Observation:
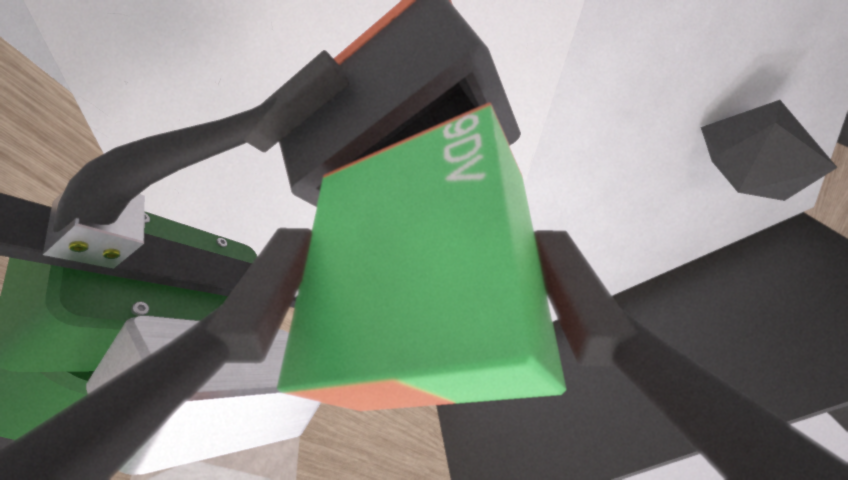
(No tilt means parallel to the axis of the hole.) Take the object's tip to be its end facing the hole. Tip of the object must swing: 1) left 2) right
1

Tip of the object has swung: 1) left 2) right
2

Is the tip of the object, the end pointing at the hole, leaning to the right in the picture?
Yes

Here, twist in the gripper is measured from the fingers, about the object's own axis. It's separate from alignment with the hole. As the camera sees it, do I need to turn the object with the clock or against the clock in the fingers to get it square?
with

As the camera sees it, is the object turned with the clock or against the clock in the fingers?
against

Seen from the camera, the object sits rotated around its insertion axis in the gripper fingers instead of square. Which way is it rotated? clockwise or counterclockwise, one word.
counterclockwise

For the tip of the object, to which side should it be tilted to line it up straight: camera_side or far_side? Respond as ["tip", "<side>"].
["tip", "camera_side"]

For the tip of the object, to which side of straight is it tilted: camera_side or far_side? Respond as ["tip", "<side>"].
["tip", "far_side"]

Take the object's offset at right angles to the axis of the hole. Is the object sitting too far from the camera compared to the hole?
No

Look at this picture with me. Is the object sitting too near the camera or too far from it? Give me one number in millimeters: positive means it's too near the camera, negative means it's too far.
+7 mm

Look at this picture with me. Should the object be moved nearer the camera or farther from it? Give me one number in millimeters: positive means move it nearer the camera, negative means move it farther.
-7 mm
